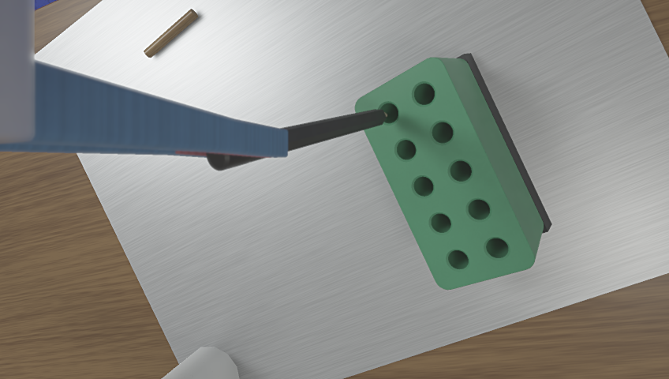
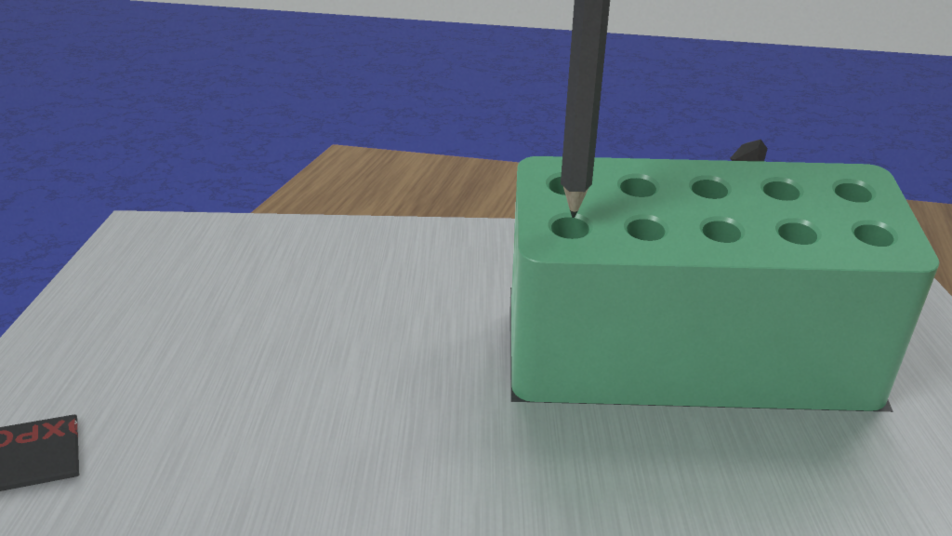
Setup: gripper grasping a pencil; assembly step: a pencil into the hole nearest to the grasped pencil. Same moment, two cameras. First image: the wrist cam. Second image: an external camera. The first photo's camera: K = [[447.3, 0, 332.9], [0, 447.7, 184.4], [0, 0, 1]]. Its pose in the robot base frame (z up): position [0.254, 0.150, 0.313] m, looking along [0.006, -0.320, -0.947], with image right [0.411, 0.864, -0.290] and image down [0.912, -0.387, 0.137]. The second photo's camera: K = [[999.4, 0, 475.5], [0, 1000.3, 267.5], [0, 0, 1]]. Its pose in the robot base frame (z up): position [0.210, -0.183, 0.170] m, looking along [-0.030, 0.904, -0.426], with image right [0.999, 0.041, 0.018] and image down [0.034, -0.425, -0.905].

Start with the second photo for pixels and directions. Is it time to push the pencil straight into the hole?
Yes. It's lined up and straight, so push it straight in.
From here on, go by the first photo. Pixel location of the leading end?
(386, 114)
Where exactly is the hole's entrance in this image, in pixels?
(388, 113)
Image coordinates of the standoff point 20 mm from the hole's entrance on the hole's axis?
(374, 116)
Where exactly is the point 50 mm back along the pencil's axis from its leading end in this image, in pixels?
(348, 124)
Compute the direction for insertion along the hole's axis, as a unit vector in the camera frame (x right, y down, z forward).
[0.48, -0.23, 0.85]
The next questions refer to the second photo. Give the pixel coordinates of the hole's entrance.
(570, 225)
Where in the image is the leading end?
(573, 217)
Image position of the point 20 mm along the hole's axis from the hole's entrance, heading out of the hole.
(575, 172)
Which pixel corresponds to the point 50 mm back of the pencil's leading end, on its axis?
(585, 72)
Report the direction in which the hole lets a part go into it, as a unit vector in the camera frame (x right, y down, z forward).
[-0.01, 0.78, 0.62]
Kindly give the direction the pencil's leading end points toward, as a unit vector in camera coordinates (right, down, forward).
[-0.01, 0.78, 0.62]
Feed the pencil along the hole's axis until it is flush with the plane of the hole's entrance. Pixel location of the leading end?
(572, 225)
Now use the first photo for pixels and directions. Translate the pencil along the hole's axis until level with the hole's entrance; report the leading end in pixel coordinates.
(388, 114)
